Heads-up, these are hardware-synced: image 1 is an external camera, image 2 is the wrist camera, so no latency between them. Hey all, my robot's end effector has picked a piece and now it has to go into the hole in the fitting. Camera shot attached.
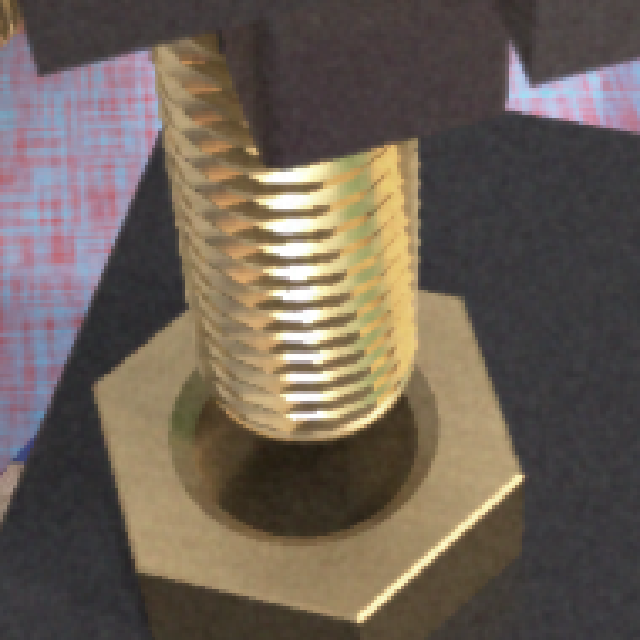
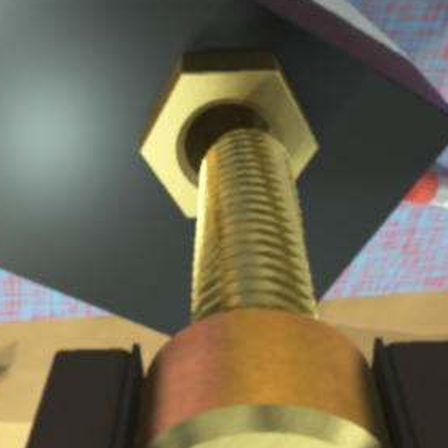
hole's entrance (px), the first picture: (303, 428)
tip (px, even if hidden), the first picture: (307, 351)
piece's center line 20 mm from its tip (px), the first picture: (297, 223)
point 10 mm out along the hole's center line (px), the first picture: (296, 366)
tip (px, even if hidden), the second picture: (246, 169)
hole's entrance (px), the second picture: (229, 149)
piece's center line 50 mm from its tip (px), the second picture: (253, 315)
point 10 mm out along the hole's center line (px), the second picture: (231, 169)
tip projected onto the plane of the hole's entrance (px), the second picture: (244, 156)
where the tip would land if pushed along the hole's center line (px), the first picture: (311, 393)
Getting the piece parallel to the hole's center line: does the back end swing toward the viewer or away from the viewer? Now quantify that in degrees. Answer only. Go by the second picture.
0 deg
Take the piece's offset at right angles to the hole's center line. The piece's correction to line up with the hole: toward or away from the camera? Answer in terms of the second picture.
Toward
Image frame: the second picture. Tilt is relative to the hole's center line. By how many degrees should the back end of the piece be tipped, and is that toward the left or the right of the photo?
3°, toward the right.
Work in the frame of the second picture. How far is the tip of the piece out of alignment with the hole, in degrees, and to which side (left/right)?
3 degrees, right
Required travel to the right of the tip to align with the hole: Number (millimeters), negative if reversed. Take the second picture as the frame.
-3
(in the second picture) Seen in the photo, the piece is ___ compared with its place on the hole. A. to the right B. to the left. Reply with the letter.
A
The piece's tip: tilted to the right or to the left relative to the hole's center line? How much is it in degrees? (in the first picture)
left, 1 deg
